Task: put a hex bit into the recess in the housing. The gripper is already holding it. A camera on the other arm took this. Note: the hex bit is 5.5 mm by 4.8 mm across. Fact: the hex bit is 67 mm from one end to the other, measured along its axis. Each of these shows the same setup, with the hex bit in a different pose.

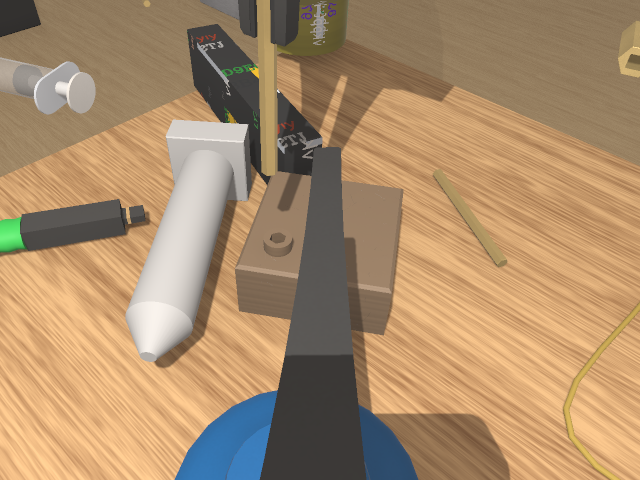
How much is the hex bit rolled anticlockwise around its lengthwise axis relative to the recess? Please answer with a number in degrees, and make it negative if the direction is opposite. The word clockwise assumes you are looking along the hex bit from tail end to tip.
-5
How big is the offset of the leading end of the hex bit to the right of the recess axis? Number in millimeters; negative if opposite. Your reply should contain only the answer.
-2.4
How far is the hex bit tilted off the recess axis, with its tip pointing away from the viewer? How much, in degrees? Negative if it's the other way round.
-1

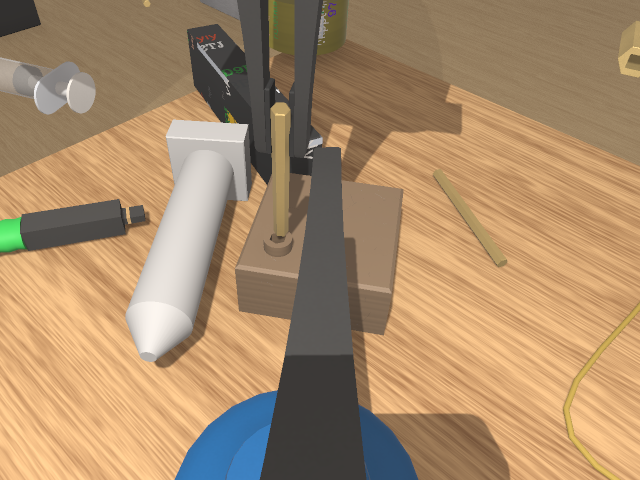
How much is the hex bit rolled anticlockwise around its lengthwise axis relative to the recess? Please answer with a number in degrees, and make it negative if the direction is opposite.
-20
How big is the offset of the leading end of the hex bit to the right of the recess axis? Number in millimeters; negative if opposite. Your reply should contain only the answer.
+1.2
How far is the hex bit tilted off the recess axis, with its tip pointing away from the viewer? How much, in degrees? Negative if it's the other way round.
+16

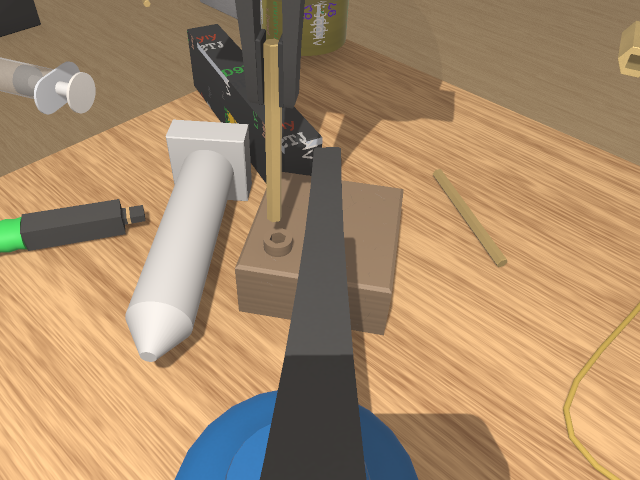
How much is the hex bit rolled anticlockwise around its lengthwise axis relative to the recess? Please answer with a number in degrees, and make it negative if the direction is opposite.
0
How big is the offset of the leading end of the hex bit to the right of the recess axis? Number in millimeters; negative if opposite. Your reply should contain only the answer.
-1.1
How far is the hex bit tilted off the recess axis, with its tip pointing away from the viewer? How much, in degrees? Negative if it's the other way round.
-2

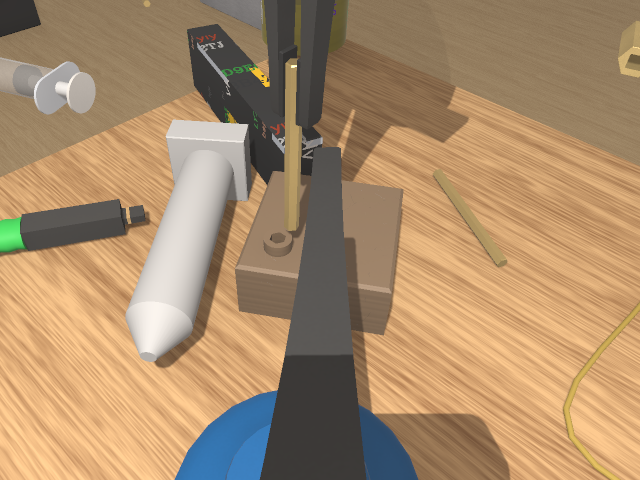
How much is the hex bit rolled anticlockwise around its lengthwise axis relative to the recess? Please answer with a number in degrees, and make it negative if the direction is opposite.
-12
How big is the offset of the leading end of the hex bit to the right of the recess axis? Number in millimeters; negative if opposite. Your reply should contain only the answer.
+5.2
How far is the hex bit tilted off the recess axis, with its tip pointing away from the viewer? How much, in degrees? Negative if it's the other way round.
+1

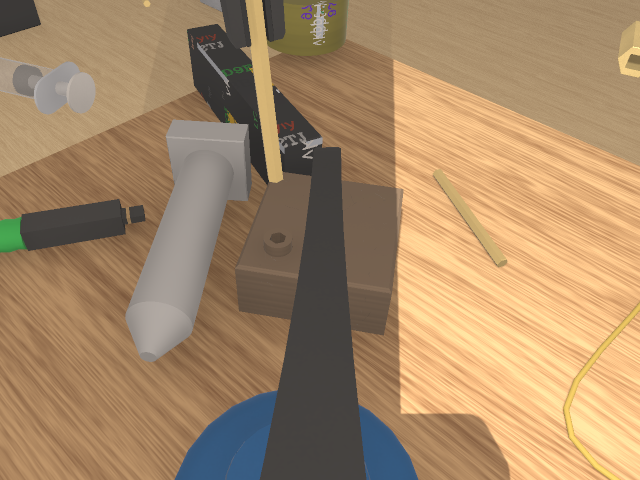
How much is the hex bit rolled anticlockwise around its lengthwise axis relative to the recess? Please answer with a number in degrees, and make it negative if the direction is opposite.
+22
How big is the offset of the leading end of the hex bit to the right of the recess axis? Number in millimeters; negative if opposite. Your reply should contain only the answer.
-0.3
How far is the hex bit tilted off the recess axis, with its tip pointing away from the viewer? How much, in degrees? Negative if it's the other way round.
-3

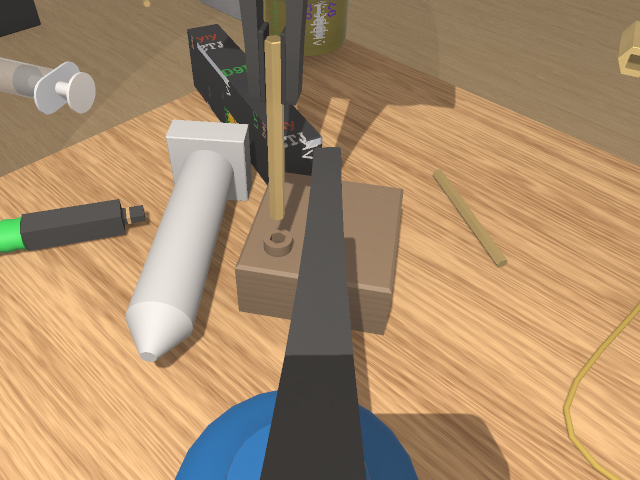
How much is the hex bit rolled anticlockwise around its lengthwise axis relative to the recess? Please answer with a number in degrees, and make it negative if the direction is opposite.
0
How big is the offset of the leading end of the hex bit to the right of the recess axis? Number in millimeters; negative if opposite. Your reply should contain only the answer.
0.0
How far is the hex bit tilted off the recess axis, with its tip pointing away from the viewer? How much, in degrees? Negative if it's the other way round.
0

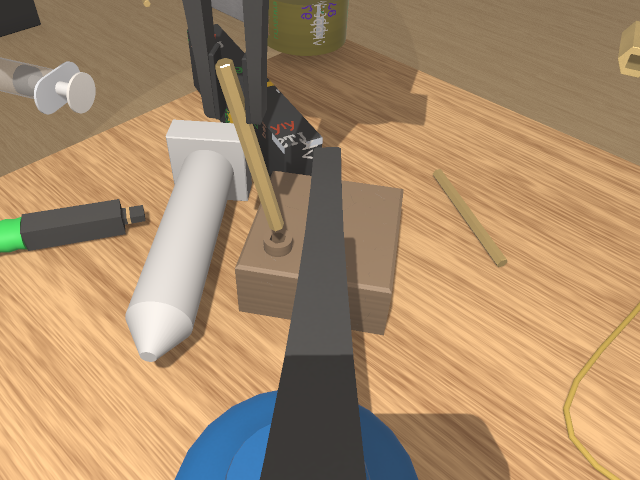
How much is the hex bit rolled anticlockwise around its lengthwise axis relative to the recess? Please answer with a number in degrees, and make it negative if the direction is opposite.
0
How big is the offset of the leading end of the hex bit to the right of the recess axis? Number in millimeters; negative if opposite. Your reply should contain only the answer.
-0.2
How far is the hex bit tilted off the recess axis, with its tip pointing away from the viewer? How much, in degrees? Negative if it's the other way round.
+1

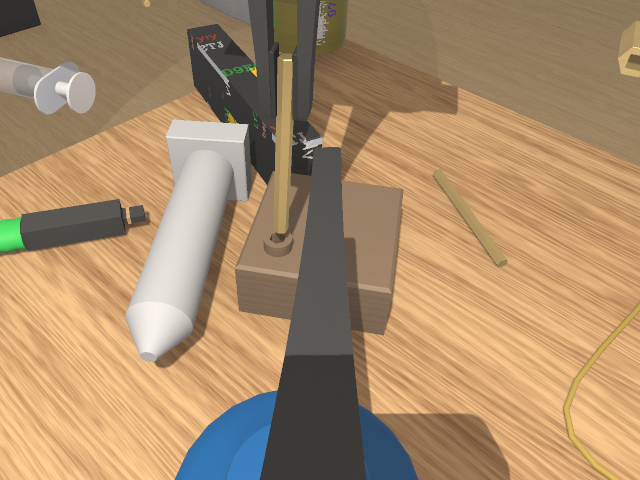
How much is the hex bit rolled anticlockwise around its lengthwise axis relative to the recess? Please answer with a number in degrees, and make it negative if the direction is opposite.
-10
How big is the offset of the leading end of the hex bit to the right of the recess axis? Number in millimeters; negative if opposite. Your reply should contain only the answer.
+1.1
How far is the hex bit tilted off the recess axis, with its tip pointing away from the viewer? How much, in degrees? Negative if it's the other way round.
-3
